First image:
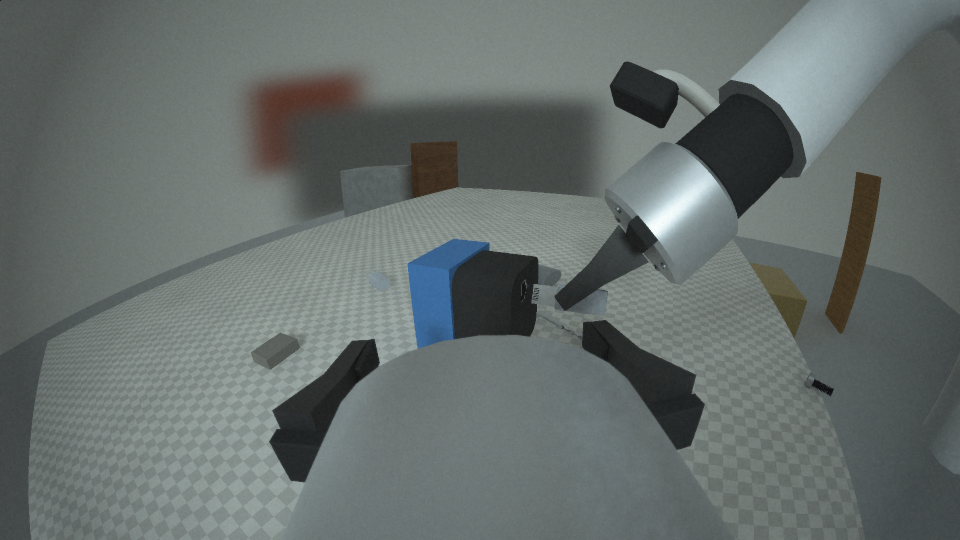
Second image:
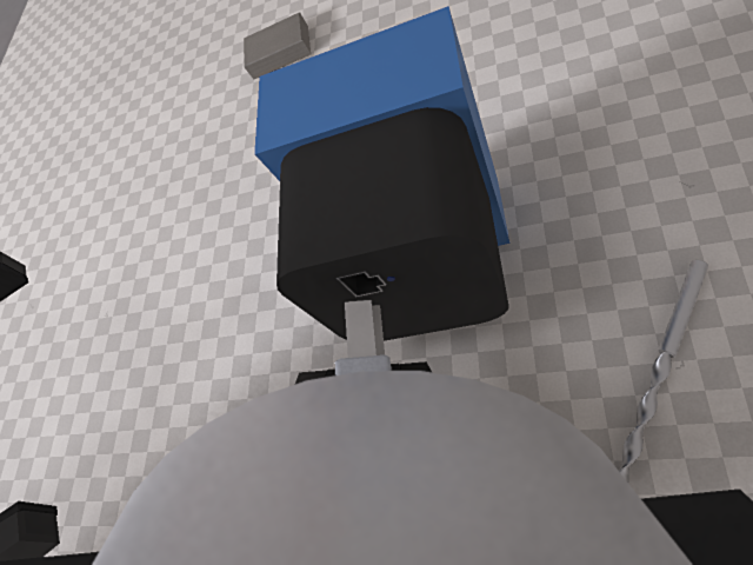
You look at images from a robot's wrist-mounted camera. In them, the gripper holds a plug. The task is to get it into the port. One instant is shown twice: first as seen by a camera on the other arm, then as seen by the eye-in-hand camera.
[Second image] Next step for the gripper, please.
Turn the plug 21.0° counterclockwise, as seen from its back end. Move the plug 0.8 mm right. Then guide it straight in.
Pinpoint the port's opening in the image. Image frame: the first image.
(523, 291)
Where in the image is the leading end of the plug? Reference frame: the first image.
(533, 293)
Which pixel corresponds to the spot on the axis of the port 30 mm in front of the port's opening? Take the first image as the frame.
(570, 298)
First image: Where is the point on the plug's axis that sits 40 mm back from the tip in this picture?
(598, 302)
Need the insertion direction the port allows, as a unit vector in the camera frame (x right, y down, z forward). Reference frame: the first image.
[-0.91, -0.14, 0.38]
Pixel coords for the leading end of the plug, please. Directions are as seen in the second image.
(358, 310)
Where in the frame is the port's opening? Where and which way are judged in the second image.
(360, 284)
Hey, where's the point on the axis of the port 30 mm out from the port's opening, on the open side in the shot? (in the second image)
(365, 398)
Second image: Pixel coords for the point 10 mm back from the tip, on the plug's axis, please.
(361, 346)
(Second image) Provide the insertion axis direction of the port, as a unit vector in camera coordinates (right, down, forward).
[-0.05, -0.90, 0.44]
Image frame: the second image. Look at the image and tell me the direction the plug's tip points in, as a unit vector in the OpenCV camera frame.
[-0.09, -0.88, 0.46]
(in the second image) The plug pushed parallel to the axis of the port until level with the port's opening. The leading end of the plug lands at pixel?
(357, 285)
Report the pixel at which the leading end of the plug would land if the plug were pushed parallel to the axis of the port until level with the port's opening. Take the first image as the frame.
(522, 291)
